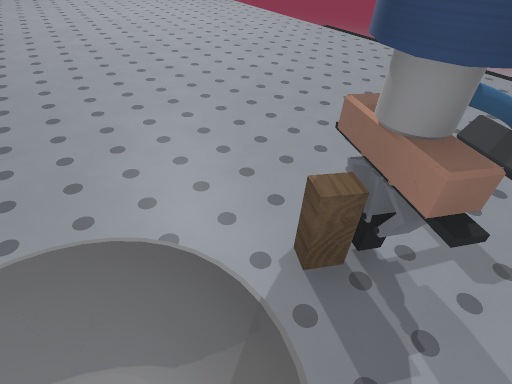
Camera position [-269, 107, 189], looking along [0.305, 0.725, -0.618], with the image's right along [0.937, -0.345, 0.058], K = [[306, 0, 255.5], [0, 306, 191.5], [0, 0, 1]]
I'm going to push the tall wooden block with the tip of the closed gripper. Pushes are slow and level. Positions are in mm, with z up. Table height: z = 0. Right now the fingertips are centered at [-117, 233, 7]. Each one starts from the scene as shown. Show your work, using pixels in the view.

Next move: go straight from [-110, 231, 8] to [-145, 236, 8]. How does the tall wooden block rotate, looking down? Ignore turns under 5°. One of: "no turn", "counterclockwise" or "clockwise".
Center of mass: [326, 223]
Path: [373, 241] to [334, 246]
The line of the push goes through the center of mass.
That leaves almost no lever to turn it.
Answer: no turn

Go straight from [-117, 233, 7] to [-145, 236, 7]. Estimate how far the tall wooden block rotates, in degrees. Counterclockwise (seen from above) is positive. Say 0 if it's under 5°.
Center of mass: [326, 223]
Path: [364, 241] to [333, 246]
The line of the push goes through the center of mass.
That leaves almost no lever to turn it.
Answer: 0

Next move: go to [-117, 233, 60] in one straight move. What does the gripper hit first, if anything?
Path of the gripper's tip: [364, 241] to [384, 190]
Height above the table: 7 mm to 60 mm
Nothing is in the way.
Answer: Nothing
